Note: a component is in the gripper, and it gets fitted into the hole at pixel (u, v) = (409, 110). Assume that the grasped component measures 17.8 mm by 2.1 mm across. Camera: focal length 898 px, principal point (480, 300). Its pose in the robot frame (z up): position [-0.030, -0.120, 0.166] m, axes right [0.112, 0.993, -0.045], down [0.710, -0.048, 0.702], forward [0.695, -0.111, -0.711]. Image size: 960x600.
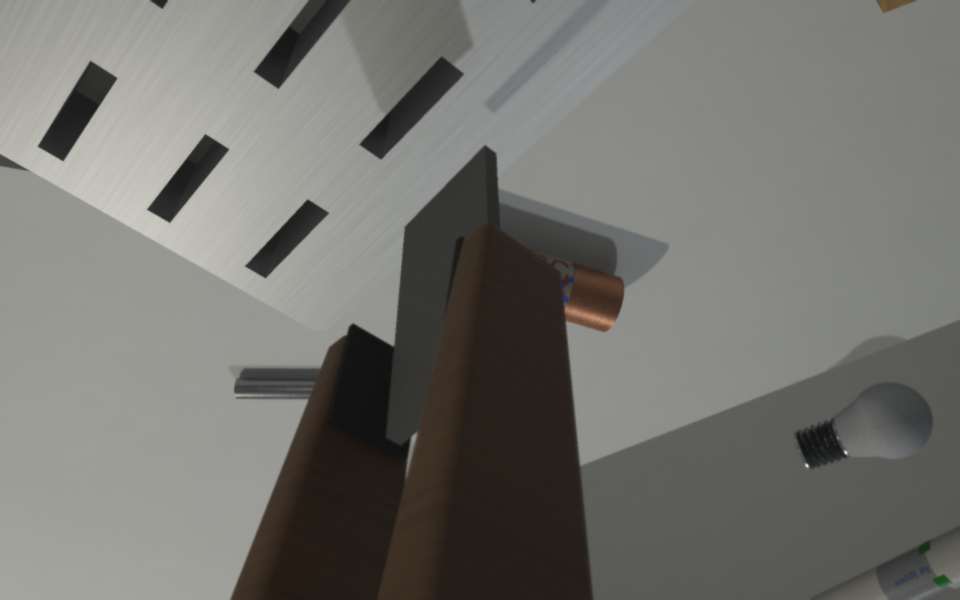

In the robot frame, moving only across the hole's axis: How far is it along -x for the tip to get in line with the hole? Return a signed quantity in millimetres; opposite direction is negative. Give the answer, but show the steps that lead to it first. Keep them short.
Move right ≈ -7.2 mm, along [0.27, 0.96, 0.00]
Move to the far side ≈ -4.6 mm, along [0.96, -0.27, 0.00]
x: -7.2 × 0.27 + -4.6 × 0.96 = -6.4 mm
Answer: 6.4
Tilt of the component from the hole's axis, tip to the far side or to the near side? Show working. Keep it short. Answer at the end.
If it were straight, the component would be seen about 38° from end-on
It's seen about 33° from end-on
Its tail end leans 38 - 33 = 5° to the near side, so its tip points to the far side
Answer: Far side
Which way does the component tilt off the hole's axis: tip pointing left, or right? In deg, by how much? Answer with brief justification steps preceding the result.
Tip at (449, 190)
20 mm back along its center line: (446, 279)
If it were straight, that would be at (438, 288)
The difference has a component of 7.2 px right
At about 8.03 px/mm, that's 7.2 / 8.03 = 0.9 mm
Its tail end leans asin(0.9 / 20) = 3° that way, so its tip points left
Answer: Left, 3°
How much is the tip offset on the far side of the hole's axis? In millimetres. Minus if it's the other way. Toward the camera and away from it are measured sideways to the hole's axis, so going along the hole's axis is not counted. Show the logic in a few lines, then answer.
Tip at (449, 190), hole at (409, 110)
Gap along the axis ≈ 11.2 mm
Pushed straight in, it lands at (454, 144)
Its miss has a component of 26.0 px to the far side
Scale that way ≈ 5.69 px/mm
Offset = 26.0 / 5.69 = 4.6 mm
Answer: 4.6
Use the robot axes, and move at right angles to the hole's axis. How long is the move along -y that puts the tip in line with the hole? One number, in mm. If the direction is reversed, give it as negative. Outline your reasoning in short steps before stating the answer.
Move right ≈ -7.2 mm, along [0.27, 0.96, 0.00]
Move to the far side ≈ -4.6 mm, along [0.96, -0.27, 0.00]
y: -7.2 × 0.96 + -4.6 × -0.27 = -5.7 mm
Answer: 5.7
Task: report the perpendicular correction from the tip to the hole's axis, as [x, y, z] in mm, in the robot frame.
[-6.3, -5.7, 0.0]
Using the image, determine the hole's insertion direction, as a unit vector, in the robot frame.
[0.00, 0.00, -1.00]
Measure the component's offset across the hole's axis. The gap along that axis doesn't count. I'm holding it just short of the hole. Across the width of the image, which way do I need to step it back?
To the left.
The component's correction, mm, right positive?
-7.2 mm
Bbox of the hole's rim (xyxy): [358, 56, 464, 159]
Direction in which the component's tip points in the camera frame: [-0.01, -0.65, 0.76]
